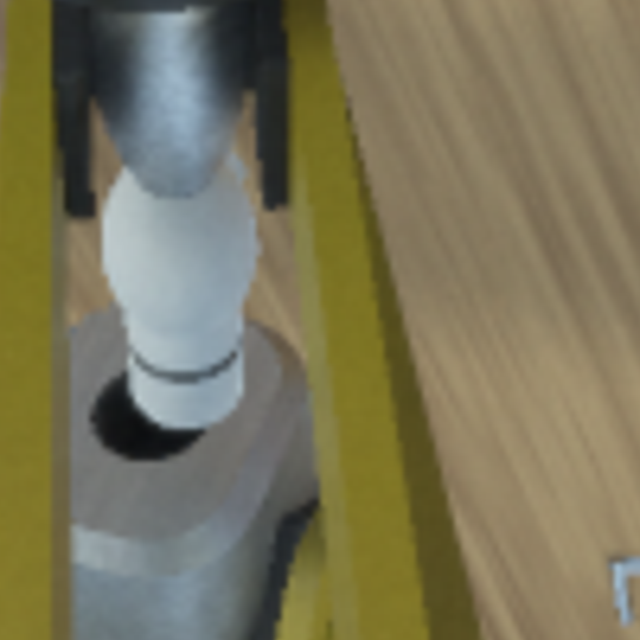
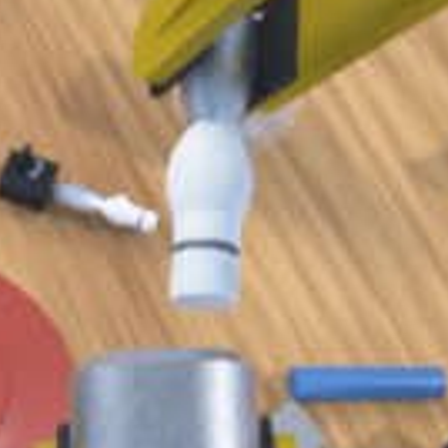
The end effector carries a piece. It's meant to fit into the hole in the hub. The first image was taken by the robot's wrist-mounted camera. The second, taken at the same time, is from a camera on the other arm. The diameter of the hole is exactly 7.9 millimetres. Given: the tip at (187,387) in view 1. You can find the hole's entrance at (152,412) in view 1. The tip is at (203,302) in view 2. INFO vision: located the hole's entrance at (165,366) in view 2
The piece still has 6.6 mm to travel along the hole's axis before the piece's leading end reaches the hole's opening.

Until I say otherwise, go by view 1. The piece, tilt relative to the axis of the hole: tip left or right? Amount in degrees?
Left, 6°
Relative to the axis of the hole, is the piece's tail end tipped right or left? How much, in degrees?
Right, 6°
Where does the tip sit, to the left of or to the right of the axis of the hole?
Right
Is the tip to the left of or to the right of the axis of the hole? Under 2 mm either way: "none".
Right
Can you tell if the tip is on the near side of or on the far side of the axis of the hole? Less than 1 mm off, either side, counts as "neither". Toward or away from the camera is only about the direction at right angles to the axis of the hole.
Near side
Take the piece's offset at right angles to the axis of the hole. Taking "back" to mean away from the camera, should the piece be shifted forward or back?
back
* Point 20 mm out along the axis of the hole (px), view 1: (105,218)
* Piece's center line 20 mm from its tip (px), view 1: (175,175)
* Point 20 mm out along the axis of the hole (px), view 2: (159,193)
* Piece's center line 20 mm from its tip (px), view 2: (212,135)
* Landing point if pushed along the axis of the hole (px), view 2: (206,362)
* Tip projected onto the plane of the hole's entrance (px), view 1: (200,446)
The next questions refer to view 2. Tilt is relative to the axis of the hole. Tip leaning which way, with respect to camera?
Toward the camera.
